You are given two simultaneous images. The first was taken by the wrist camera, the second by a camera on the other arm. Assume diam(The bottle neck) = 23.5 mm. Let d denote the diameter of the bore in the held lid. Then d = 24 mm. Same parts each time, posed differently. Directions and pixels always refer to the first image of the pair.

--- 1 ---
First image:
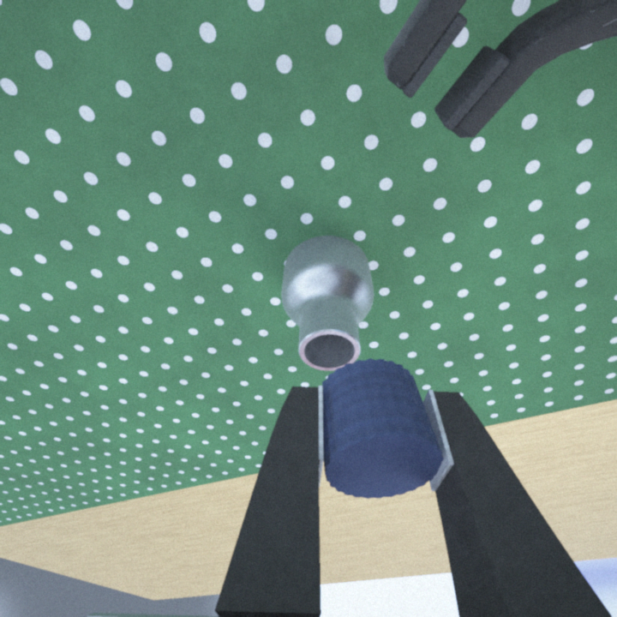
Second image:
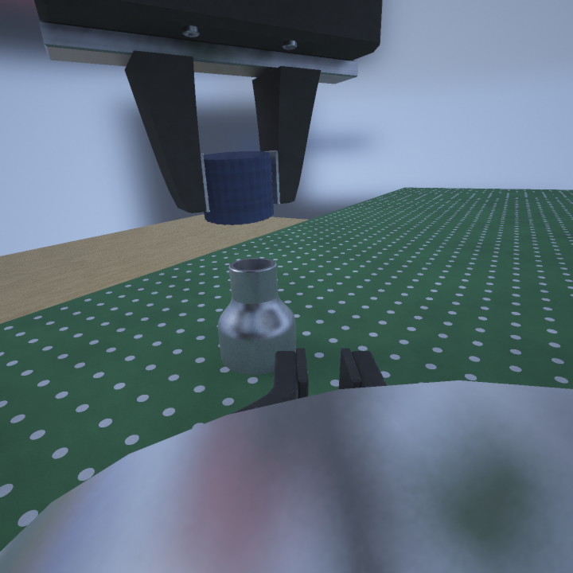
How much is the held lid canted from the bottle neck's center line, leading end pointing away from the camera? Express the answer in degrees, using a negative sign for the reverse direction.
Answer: 4.5

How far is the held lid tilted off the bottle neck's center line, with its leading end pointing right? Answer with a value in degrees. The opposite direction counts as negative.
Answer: -4.2
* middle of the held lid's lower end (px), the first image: (366, 393)
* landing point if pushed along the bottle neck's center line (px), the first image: (358, 330)

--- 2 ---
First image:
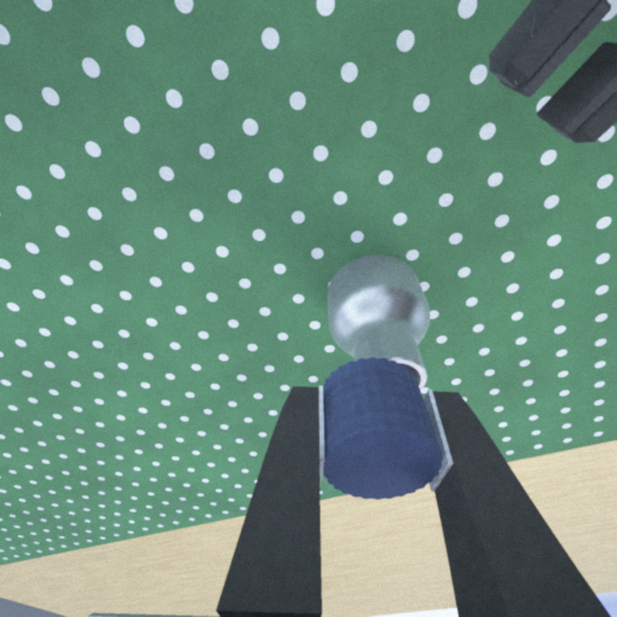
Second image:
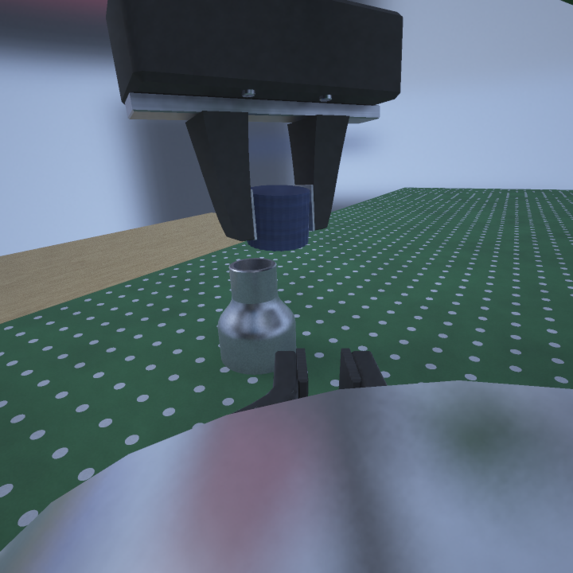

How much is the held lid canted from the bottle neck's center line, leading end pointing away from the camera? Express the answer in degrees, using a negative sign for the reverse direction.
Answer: 4.6

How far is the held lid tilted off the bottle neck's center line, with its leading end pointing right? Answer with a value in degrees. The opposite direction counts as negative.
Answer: -1.5
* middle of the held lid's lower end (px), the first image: (369, 394)
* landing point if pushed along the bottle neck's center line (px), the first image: (364, 365)

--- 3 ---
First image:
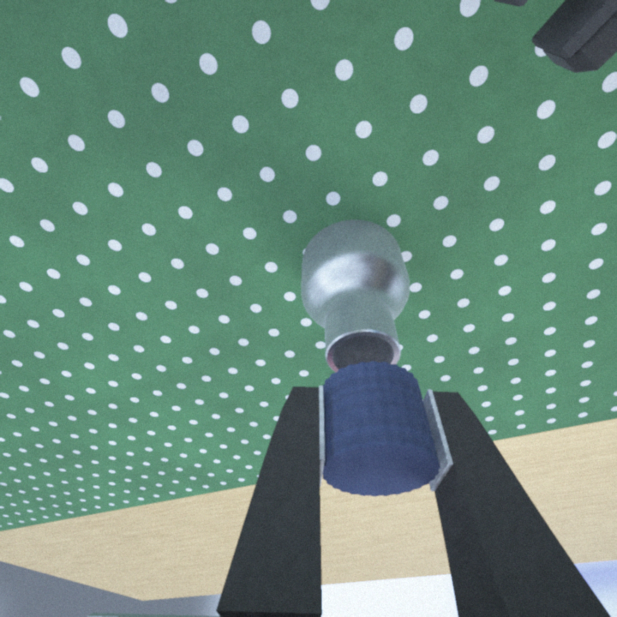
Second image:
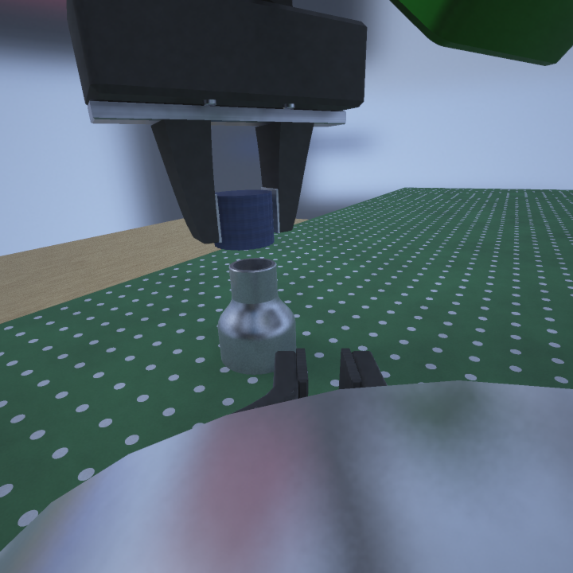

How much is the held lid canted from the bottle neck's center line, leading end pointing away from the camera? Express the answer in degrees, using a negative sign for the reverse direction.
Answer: 0.0

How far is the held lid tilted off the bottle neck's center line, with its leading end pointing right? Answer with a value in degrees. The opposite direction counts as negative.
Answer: 0.0
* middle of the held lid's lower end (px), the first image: (369, 392)
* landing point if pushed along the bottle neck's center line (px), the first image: (365, 366)

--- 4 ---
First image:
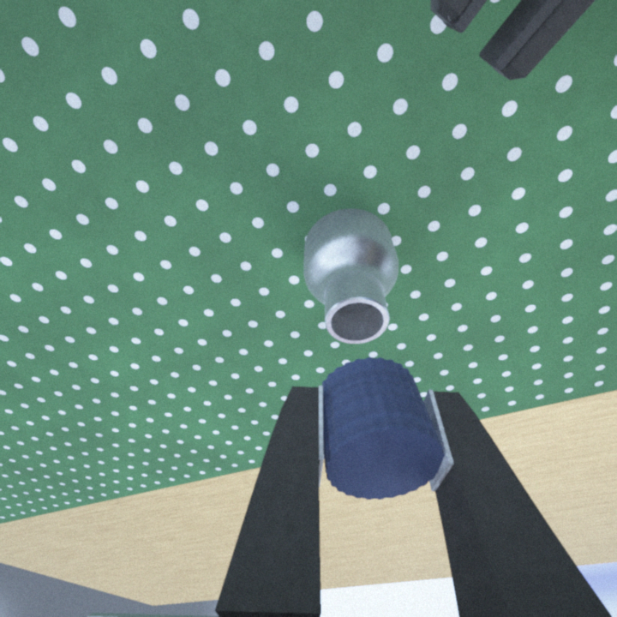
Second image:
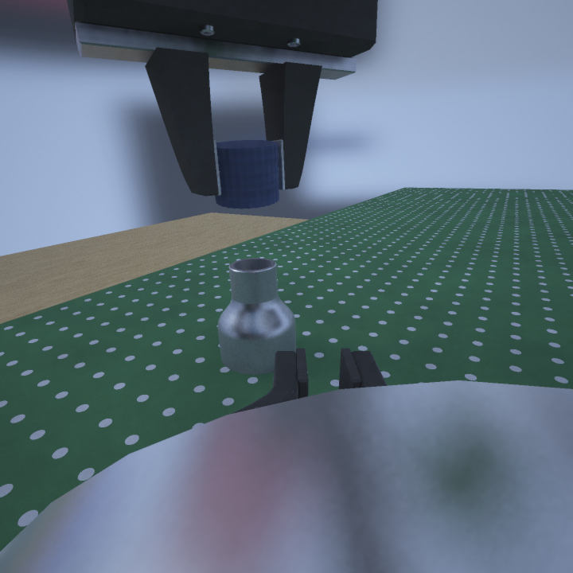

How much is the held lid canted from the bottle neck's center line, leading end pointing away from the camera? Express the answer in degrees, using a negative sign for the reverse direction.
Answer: 6.9

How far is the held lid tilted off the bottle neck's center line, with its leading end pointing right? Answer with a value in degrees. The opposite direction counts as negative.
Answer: -5.2
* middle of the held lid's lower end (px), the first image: (366, 394)
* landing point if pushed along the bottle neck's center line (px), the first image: (357, 322)

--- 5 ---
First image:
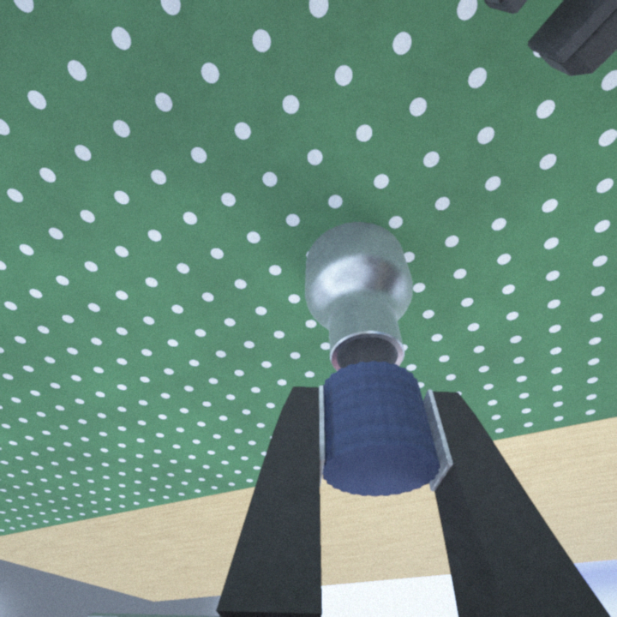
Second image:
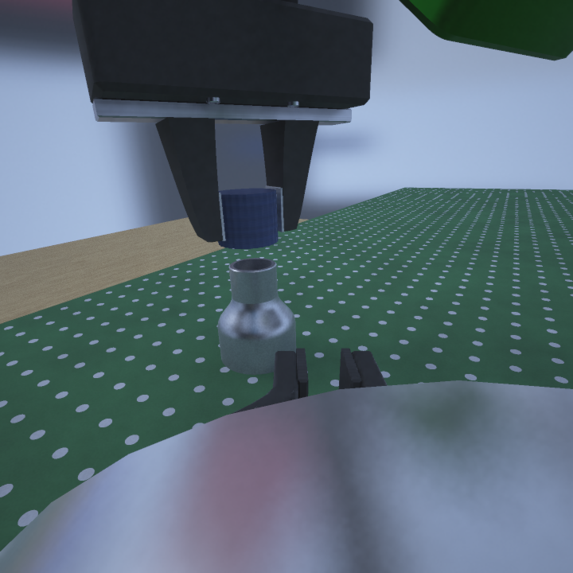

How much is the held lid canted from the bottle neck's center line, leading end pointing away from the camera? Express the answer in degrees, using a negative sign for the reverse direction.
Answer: 0.3

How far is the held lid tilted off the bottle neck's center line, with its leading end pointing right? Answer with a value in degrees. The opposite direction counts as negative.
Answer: -0.1
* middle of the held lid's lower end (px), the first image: (369, 392)
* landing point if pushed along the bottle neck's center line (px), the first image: (365, 364)

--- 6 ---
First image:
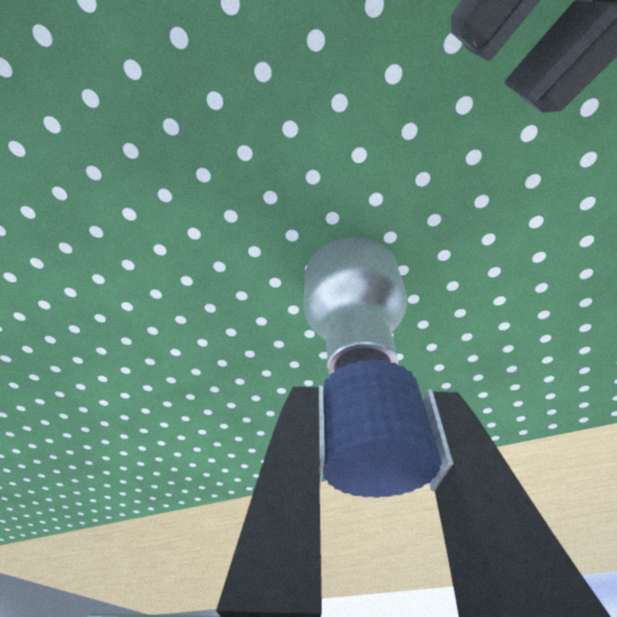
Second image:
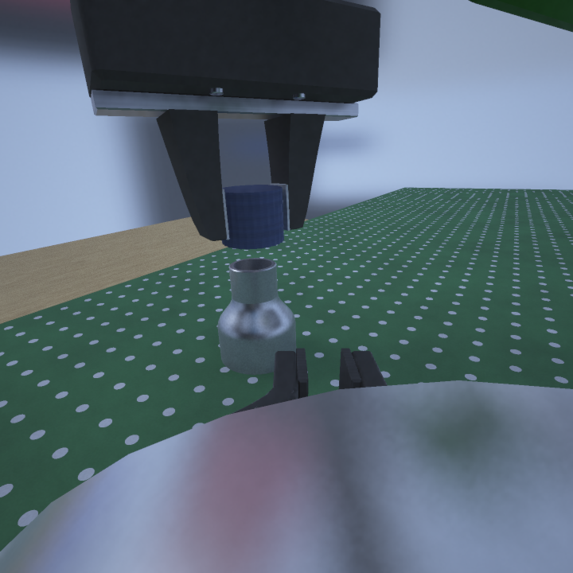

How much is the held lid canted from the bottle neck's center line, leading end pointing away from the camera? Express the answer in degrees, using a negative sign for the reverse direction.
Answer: 1.7

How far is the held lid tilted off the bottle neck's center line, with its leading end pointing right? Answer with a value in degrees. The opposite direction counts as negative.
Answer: -1.3
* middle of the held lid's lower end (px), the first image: (368, 393)
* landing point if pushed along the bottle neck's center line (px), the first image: (364, 361)
